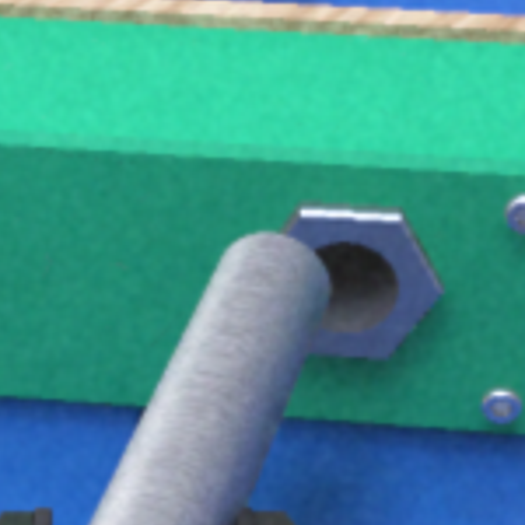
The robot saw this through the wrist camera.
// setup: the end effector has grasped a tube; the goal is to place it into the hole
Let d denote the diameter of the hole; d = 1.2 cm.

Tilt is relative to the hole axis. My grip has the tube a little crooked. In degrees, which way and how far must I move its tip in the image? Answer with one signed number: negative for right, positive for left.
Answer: 9.3°
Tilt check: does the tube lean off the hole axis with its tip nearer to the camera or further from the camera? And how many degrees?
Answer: 1.2 degrees nearer
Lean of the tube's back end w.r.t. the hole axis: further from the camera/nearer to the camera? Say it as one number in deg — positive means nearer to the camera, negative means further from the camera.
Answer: -1.2
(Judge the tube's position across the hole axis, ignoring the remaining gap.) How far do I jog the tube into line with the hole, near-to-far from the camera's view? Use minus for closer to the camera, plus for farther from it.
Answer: +10 mm
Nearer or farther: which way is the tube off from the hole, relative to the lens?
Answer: Nearer
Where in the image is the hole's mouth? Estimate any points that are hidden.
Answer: (345, 288)
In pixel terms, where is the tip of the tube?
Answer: (273, 283)
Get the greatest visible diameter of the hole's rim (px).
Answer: 107
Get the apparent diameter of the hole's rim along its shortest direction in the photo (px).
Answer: 90
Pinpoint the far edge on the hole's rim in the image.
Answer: (339, 332)
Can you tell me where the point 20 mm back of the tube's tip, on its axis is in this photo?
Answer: (224, 393)
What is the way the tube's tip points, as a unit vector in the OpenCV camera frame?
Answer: [0.28, -0.55, 0.78]
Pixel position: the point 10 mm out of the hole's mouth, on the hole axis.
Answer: (341, 337)
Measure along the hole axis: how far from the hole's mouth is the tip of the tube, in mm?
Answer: 17 mm
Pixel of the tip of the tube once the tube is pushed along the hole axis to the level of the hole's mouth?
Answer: (284, 200)
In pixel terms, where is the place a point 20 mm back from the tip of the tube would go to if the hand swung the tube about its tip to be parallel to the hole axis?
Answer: (258, 395)
